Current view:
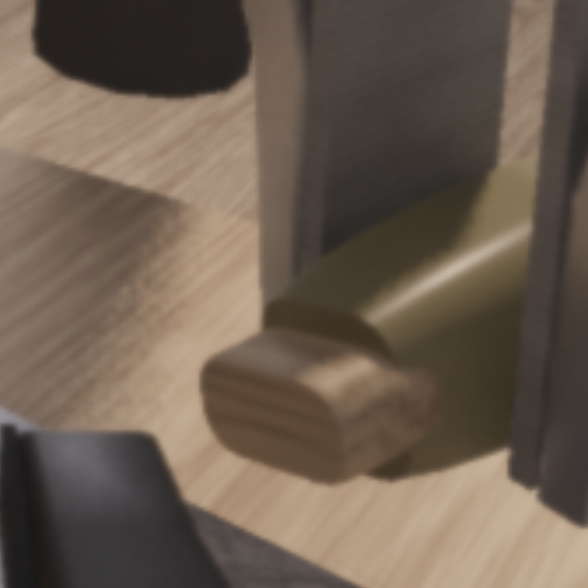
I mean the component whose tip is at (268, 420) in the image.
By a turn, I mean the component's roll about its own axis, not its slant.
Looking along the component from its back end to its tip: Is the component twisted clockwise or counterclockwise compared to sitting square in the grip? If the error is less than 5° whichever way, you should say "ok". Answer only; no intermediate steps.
clockwise
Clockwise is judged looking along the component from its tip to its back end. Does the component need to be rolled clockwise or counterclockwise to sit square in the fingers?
clockwise
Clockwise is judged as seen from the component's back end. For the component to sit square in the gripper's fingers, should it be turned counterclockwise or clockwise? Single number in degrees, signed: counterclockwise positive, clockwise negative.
17
